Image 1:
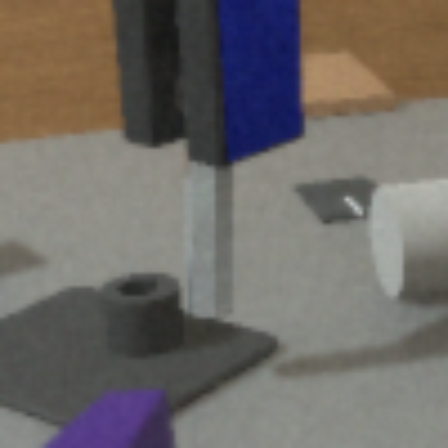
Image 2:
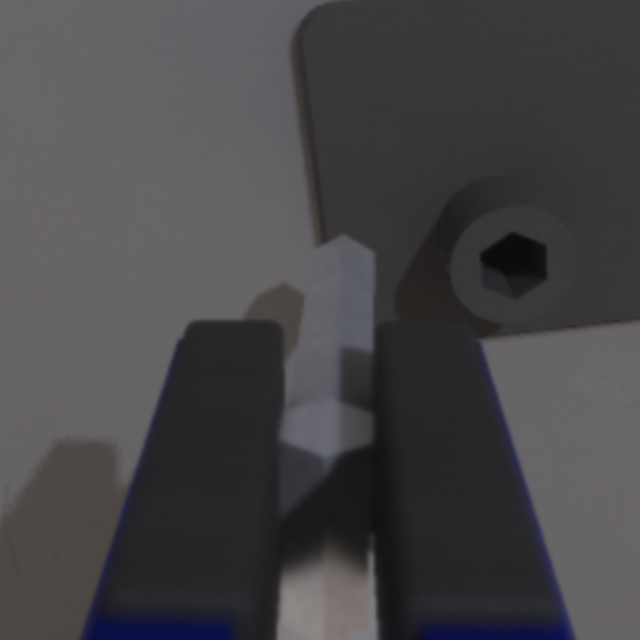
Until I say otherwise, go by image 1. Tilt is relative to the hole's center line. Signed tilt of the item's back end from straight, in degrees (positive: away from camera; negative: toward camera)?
-4°

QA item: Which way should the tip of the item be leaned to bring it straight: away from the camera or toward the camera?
The tip should be leaned 4° toward the camera.

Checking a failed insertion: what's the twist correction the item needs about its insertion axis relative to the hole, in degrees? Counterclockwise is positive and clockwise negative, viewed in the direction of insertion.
7°

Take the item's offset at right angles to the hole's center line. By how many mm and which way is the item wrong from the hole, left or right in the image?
13.0 mm right

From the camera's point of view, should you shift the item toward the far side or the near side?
The far side

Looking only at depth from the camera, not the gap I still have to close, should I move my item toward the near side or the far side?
Toward the far side.

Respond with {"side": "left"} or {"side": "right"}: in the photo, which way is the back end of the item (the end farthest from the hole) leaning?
{"side": "right"}
